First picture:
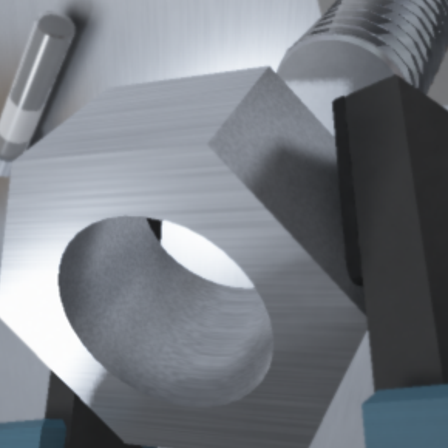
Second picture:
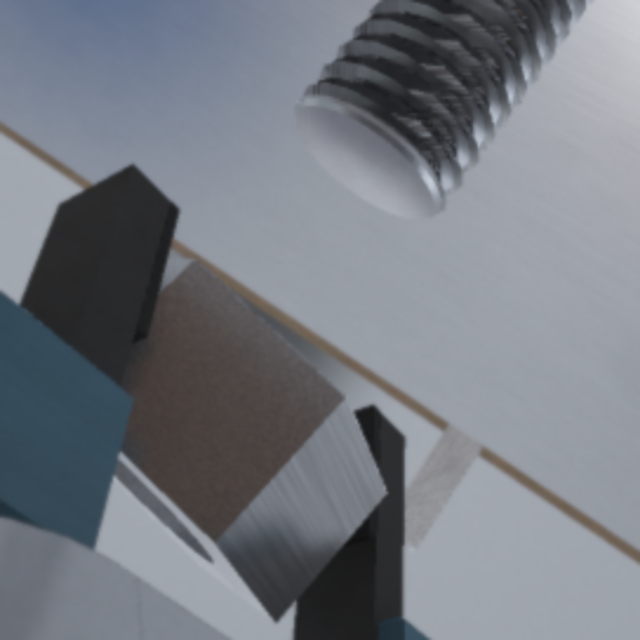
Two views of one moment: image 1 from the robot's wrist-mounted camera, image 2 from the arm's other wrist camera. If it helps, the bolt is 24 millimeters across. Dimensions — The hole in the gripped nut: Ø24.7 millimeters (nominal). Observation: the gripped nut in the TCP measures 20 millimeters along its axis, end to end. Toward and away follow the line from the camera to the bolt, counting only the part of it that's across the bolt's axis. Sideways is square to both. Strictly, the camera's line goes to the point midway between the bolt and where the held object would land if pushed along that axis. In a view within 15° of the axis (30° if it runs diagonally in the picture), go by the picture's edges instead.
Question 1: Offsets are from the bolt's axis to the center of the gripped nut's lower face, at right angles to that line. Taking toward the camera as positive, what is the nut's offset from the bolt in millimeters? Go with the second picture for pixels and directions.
-5 mm

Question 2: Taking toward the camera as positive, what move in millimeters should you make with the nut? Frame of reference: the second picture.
5 mm

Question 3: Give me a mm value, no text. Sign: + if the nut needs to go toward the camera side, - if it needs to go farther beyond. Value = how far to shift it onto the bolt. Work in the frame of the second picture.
5

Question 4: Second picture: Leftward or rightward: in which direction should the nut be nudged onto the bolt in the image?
Leftward

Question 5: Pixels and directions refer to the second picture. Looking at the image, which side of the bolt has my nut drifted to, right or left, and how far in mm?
Right, 5 mm

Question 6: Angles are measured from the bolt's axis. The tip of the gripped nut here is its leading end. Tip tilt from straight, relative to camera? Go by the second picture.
5.4° away from the camera.

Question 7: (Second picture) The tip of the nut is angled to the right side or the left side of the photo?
It is angled to the right side.

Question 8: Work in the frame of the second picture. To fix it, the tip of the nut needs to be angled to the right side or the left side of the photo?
It needs to be angled to the left side.

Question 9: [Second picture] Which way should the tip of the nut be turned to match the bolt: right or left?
Left
